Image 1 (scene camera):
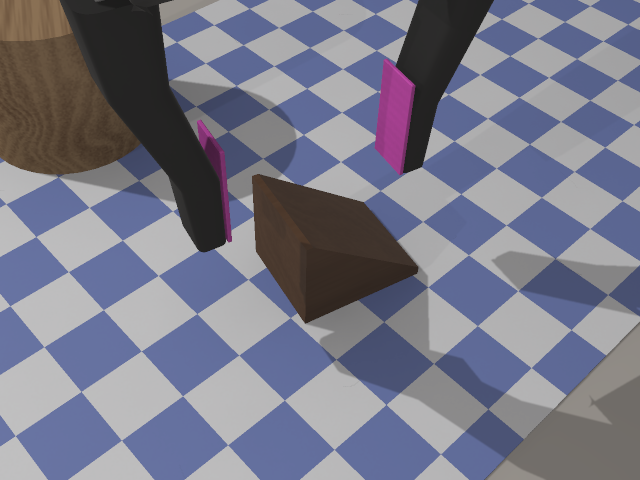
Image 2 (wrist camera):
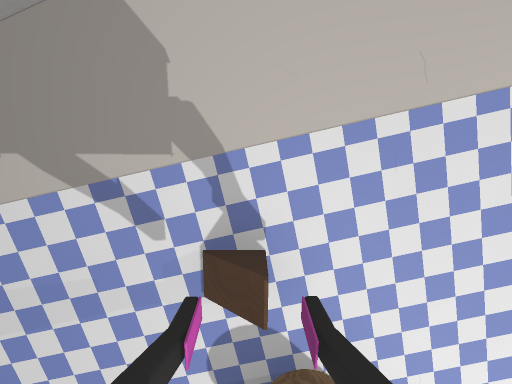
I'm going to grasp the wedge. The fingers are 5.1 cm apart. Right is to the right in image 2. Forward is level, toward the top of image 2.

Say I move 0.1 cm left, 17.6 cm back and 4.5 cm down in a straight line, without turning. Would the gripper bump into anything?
Yes.
